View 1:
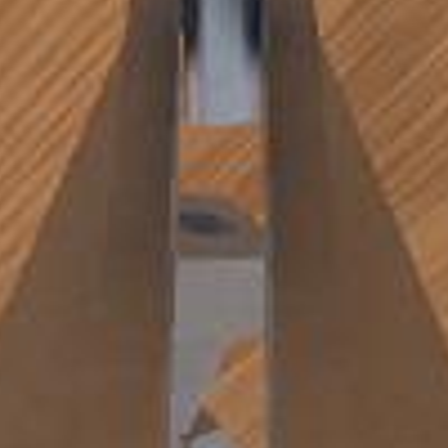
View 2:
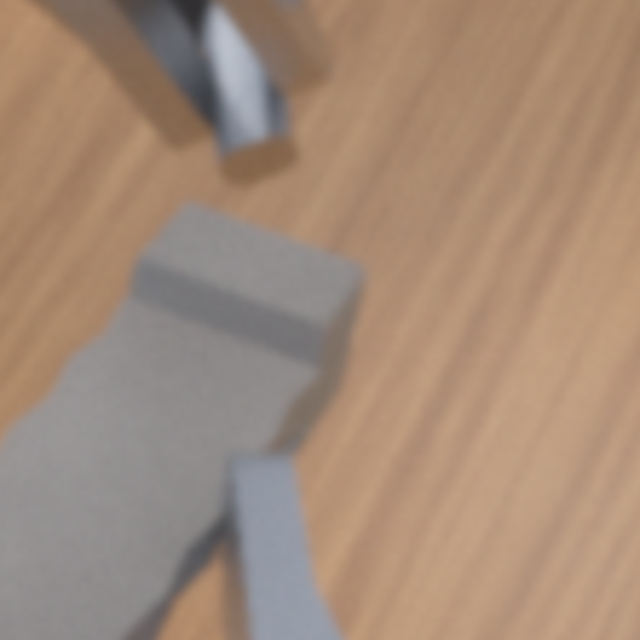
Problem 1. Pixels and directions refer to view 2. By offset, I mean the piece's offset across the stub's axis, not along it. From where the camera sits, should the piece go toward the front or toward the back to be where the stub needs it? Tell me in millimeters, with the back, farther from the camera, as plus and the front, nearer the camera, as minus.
-1.9 mm

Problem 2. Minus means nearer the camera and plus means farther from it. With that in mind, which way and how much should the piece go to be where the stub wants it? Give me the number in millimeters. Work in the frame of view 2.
-1.9 mm

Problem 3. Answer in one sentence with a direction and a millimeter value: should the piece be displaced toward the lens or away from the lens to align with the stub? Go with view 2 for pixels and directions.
It should be displaced 1.9 mm toward the lens.

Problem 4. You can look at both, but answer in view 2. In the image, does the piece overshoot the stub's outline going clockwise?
Yes.

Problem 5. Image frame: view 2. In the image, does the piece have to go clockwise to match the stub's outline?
No.

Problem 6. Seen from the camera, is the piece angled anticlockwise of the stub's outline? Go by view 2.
No

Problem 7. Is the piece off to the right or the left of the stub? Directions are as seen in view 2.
It's off to the left.

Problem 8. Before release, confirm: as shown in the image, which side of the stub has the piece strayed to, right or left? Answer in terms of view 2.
Left

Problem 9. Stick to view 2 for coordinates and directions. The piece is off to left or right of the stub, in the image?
Left

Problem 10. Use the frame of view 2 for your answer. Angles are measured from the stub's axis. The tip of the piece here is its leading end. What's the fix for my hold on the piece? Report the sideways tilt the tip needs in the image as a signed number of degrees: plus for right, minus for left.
-26.2°

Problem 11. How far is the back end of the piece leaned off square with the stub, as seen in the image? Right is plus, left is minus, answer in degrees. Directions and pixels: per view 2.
-26.2°

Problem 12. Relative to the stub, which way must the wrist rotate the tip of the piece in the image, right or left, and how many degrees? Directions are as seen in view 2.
Left, 26.2 degrees

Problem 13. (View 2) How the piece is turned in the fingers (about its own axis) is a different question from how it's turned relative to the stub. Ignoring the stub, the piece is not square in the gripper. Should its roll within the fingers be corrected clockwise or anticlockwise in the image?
Anticlockwise

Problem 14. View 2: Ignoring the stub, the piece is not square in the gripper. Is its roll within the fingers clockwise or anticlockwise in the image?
Clockwise

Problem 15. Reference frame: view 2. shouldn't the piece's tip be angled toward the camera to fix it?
yes

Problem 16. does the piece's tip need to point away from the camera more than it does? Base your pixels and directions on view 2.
no
